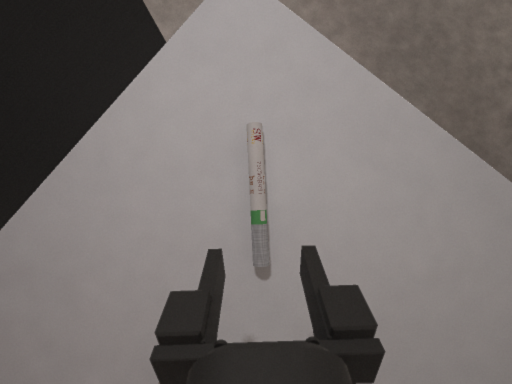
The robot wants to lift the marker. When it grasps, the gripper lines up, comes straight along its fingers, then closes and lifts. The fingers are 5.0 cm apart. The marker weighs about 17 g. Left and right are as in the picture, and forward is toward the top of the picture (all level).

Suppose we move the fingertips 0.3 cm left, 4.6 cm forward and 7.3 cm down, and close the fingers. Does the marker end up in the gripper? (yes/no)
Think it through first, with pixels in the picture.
Open fingertips: (232, 196) and (282, 194)
Their height above the table: 1.1 cm
Way in: clear.
The fingers overlap it by 1.2 cm from their tips.
Width at the pads: 1.5 cm
Once gripped, the pads press on it head-on.
Weight: about 17 g
Center of mass: (257, 193)
The pads can hold that.
Answer: yes

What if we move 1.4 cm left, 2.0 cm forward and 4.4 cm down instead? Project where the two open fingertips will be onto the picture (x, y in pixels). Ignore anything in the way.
(215, 225) and (273, 223)
